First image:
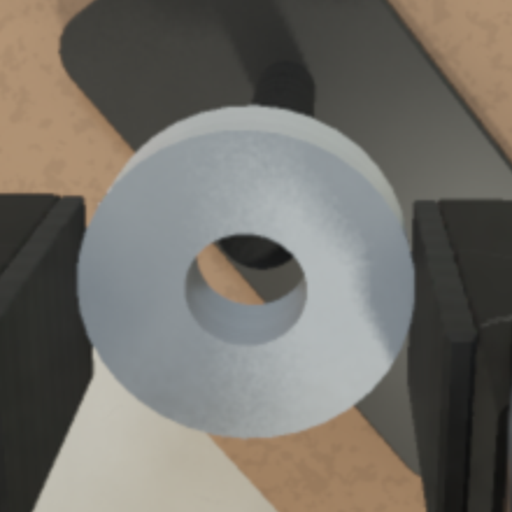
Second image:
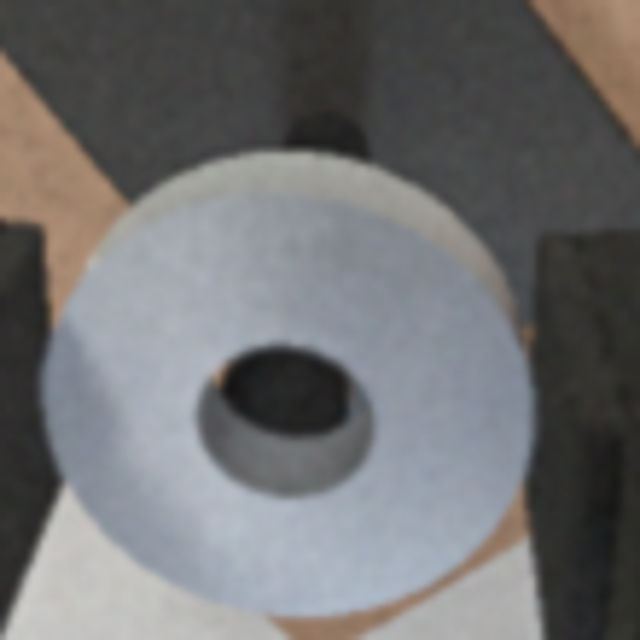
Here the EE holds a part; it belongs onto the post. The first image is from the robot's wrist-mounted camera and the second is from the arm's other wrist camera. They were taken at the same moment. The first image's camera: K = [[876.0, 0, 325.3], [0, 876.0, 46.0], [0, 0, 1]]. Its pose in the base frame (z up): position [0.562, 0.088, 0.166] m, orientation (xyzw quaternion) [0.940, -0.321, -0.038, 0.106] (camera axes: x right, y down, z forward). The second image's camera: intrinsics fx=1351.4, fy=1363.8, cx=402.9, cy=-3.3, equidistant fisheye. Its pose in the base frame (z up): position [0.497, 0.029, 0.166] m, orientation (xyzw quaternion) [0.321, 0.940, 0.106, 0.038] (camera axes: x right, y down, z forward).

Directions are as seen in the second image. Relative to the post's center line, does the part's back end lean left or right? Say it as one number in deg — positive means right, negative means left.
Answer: 0.0
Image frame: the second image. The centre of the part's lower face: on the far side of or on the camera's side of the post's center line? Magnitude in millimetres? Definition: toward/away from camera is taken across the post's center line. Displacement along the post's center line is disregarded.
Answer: camera's side, 3 mm
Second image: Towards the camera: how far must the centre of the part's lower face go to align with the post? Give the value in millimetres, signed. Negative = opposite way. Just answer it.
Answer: -3
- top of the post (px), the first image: (261, 227)
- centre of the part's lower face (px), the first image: (252, 253)
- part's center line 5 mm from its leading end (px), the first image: (248, 276)
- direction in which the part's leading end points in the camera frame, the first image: [0.00, -0.22, 0.97]
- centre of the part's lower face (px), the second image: (294, 367)
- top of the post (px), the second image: (283, 402)
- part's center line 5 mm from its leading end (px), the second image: (288, 403)
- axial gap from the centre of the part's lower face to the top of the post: 0 mm
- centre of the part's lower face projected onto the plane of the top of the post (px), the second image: (294, 366)
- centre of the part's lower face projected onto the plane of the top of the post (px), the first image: (253, 253)
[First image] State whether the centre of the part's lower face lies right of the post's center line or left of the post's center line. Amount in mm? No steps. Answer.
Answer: 0 mm
